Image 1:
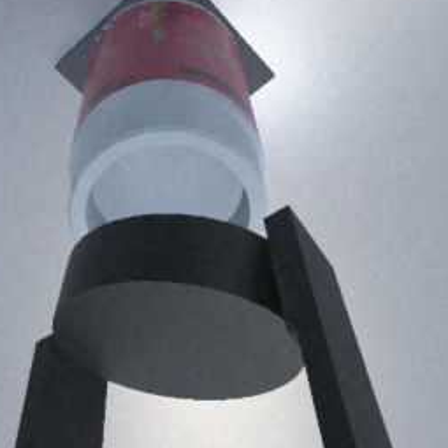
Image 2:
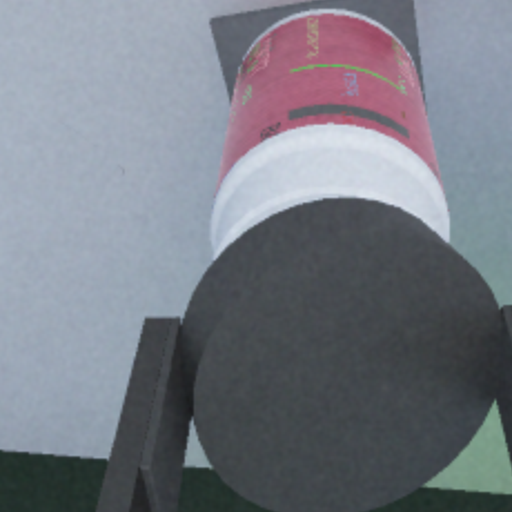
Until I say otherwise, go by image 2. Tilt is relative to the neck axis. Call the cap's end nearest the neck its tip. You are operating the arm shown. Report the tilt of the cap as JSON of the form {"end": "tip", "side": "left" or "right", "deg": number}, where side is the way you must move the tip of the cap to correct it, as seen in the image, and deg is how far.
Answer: {"end": "tip", "side": "right", "deg": 17}
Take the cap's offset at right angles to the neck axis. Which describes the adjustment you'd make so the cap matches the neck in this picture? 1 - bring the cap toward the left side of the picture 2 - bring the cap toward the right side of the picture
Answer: 2
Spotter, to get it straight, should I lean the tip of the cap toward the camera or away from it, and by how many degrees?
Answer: Toward the camera, 11°
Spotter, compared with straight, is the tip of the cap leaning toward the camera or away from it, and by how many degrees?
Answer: Away from the camera, 11°
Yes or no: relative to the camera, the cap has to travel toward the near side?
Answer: No
